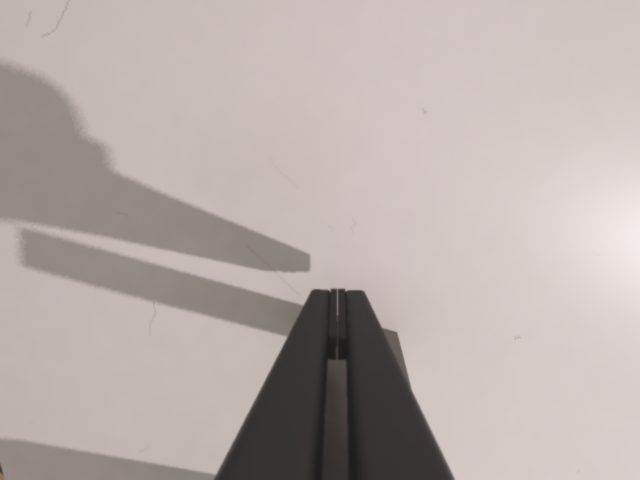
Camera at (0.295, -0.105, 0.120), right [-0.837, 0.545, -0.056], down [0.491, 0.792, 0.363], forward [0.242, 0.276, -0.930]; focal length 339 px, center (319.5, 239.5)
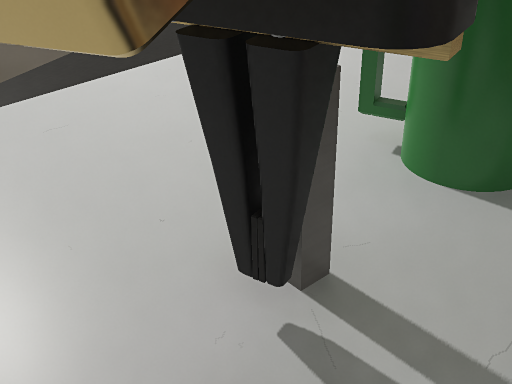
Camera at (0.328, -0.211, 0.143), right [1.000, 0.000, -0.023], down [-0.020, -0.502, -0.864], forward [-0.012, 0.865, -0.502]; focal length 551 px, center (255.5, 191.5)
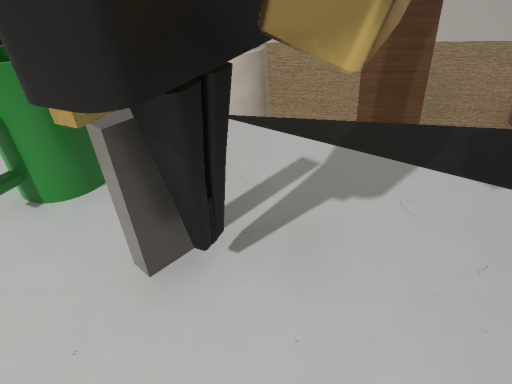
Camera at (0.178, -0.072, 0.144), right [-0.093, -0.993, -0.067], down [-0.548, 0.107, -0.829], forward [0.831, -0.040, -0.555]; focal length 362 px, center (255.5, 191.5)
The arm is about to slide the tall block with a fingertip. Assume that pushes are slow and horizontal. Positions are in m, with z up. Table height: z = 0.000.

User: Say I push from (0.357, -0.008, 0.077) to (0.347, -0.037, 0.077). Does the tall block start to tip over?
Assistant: Yes.
